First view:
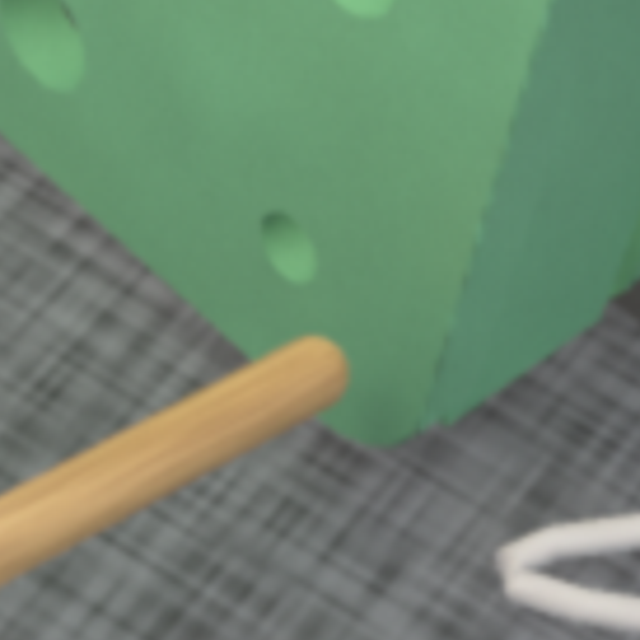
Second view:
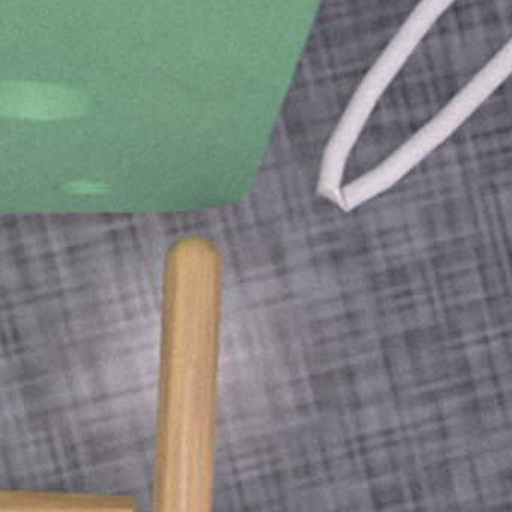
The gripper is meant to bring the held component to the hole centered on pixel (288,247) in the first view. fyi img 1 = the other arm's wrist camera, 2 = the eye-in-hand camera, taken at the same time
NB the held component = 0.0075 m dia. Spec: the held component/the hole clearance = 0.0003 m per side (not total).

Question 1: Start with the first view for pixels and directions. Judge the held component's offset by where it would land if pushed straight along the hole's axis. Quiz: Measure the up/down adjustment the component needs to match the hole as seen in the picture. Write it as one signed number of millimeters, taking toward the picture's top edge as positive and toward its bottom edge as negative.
+12.2 mm
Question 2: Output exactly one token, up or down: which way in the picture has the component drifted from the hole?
down
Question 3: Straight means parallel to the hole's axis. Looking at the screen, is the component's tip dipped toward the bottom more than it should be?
Yes
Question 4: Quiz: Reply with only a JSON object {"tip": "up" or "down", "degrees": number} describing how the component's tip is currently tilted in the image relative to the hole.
{"tip": "down", "degrees": 5}
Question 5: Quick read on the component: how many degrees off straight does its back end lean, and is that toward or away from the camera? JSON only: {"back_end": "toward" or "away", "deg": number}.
{"back_end": "toward", "deg": 2}
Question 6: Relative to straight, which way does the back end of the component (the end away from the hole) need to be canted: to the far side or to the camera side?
Far side
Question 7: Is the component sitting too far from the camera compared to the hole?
No
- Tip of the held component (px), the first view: (338, 359)
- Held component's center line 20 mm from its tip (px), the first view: (184, 442)
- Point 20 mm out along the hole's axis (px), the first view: (143, 342)
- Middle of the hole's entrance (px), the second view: (84, 187)
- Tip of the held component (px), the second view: (194, 236)
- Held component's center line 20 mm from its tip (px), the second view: (187, 393)
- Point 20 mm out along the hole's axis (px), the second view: (87, 345)
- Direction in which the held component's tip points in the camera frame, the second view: [0.04, -1.00, 0.07]
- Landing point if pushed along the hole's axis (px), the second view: (193, 186)
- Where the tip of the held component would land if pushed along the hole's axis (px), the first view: (384, 329)
